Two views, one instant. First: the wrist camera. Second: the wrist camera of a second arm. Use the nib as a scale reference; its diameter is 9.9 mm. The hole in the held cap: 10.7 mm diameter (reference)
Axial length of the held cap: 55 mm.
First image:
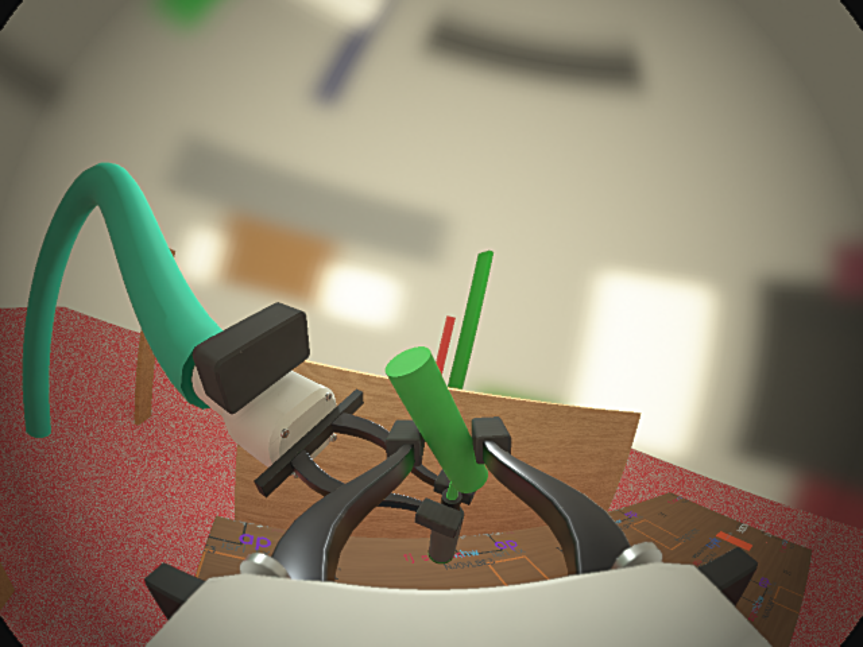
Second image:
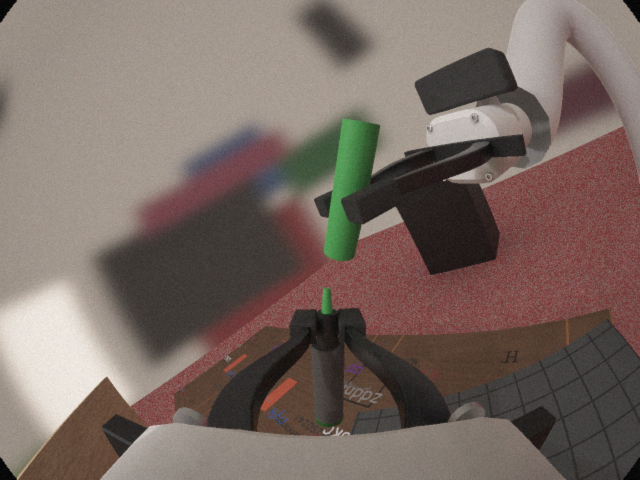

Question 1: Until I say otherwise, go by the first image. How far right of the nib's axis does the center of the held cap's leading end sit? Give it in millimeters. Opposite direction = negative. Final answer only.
6
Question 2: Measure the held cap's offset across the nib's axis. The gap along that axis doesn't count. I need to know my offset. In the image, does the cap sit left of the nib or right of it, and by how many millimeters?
Right of it, 6 mm
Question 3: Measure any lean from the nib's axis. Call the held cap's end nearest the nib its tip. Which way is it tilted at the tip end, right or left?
right
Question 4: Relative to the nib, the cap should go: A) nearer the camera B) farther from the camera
B
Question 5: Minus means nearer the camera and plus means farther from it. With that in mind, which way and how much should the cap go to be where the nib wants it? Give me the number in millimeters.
+7 mm
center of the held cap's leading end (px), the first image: [470, 478]
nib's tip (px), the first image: [454, 482]
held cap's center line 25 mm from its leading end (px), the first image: [446, 434]
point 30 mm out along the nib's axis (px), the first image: [462, 432]
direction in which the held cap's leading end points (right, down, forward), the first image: [0.38, 0.85, 0.38]
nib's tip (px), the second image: [326, 288]
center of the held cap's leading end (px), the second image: [339, 252]
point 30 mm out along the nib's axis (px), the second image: [325, 215]
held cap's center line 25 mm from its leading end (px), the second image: [349, 198]
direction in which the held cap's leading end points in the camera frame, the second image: [-0.12, 0.88, 0.47]
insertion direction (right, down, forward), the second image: [0.03, 1.00, 0.08]
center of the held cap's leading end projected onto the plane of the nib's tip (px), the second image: [339, 283]
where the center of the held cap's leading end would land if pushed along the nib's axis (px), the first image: [465, 498]
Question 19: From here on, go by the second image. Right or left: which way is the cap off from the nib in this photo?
It's off to the right.
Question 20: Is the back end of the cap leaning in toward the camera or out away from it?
toward
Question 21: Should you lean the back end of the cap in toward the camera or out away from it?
away
